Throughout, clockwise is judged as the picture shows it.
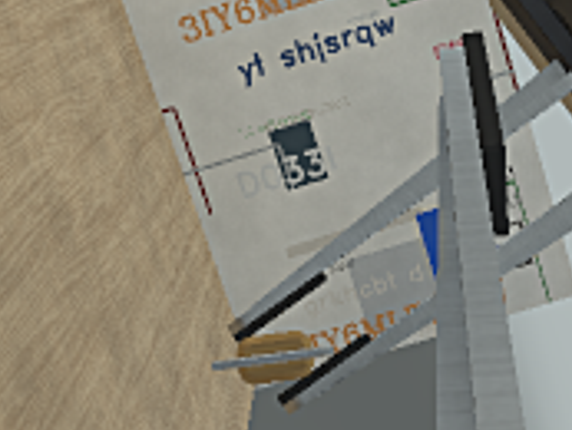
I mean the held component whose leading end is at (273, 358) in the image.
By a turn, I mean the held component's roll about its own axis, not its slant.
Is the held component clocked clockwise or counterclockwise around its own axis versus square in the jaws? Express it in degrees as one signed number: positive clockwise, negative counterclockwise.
28
